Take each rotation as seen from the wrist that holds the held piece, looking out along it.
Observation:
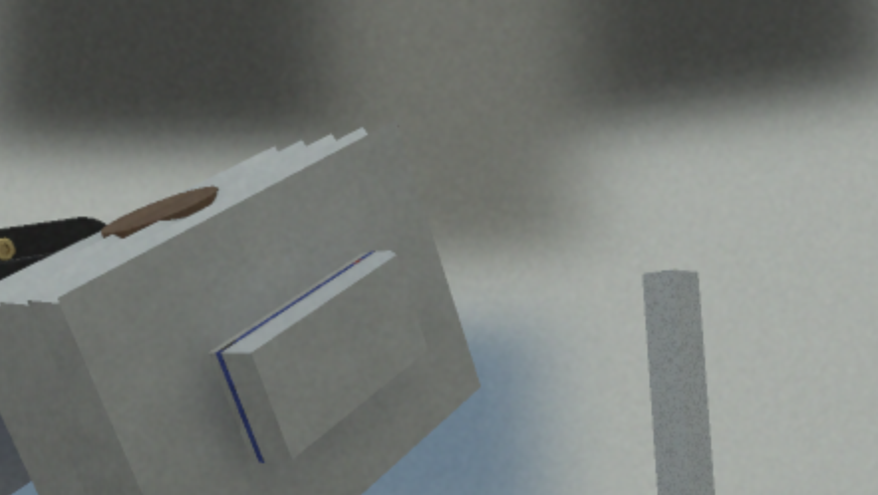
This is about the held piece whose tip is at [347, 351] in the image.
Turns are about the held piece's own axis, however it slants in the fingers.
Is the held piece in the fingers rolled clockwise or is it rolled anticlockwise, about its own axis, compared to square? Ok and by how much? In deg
clockwise, 14.5°
